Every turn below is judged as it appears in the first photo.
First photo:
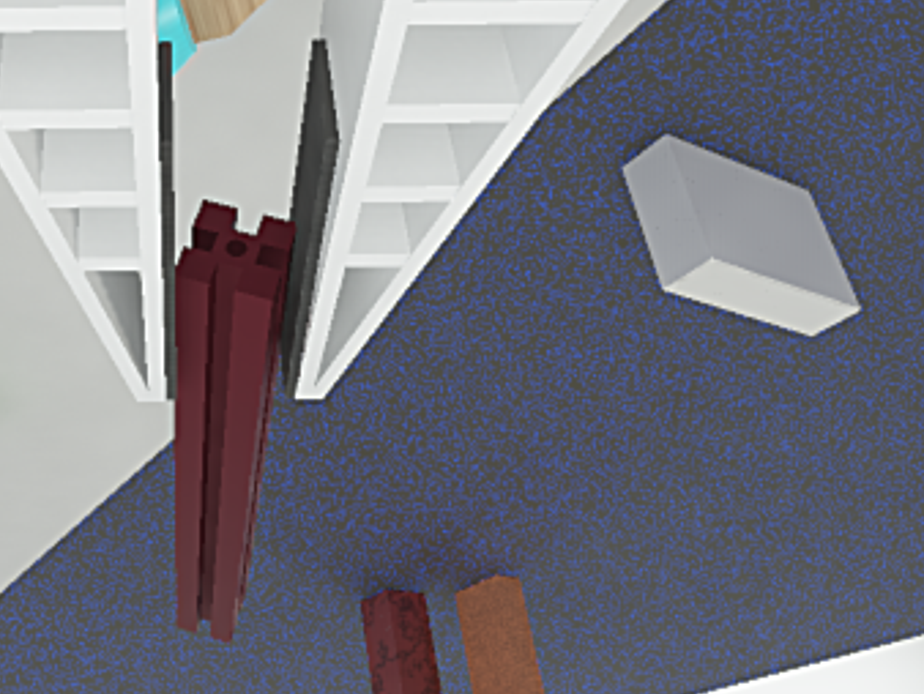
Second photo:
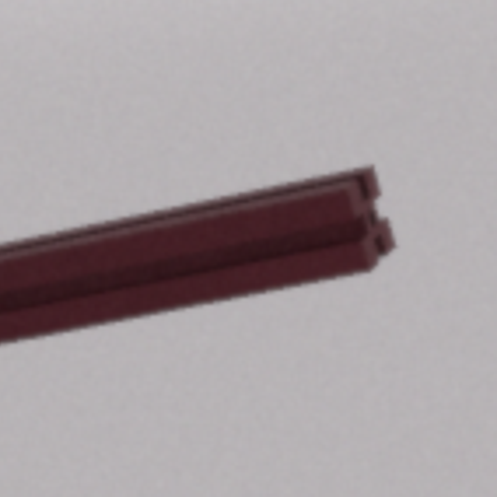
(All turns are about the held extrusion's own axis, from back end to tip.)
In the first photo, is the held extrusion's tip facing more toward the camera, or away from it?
away
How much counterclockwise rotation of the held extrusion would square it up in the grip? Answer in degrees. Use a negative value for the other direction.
19
